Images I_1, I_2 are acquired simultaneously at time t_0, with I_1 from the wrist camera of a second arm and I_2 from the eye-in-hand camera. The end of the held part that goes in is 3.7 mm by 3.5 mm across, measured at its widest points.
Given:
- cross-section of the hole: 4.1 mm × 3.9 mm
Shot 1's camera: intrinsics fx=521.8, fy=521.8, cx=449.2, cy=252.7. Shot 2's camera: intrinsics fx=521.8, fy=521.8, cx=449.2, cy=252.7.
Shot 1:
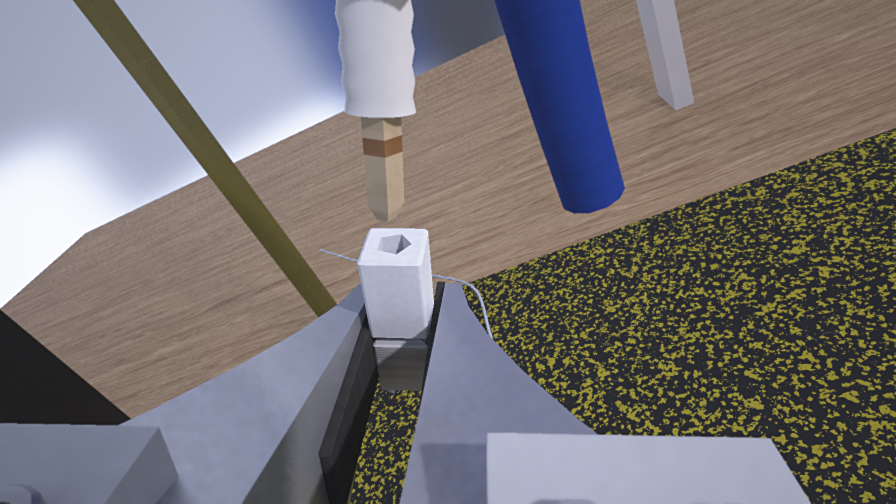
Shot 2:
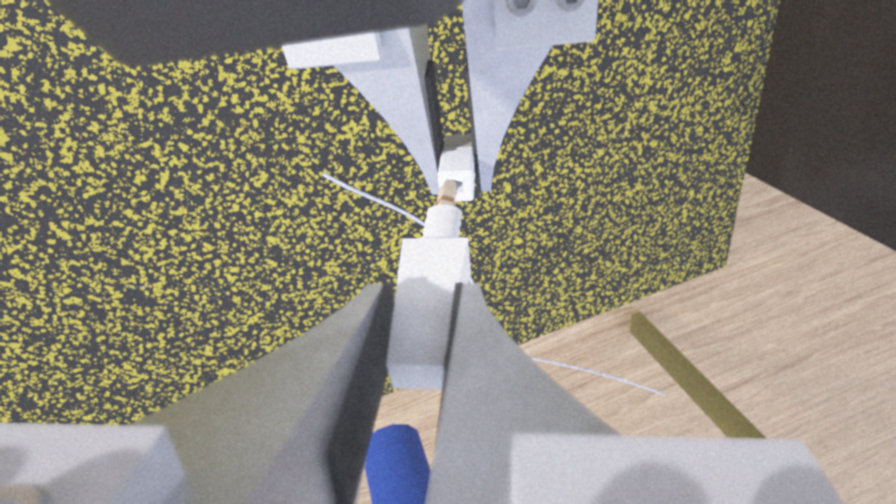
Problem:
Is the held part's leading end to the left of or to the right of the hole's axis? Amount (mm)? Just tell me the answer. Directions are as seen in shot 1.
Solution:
0.4 mm left
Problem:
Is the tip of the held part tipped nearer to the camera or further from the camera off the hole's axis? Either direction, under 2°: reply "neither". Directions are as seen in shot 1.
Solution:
Nearer
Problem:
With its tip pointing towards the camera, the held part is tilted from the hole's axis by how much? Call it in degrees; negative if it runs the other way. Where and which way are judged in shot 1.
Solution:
6
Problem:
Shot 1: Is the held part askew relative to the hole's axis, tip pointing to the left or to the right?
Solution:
Left
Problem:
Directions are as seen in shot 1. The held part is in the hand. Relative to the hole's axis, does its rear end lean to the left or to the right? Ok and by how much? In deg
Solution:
4° right
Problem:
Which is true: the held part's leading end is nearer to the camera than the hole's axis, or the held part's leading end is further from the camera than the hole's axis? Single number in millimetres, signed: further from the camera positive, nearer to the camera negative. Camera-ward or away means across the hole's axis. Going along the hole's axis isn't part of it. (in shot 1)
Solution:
-4.4
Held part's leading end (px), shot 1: (386, 217)
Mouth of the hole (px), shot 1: (393, 243)
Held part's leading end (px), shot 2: (449, 182)
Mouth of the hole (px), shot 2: (455, 187)
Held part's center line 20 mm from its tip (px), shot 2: (439, 244)
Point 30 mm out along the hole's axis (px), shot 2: (447, 264)
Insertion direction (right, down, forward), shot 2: [0.06, -0.56, 0.83]
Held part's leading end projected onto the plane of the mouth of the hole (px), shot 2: (451, 169)
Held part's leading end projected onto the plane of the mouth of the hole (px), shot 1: (393, 266)
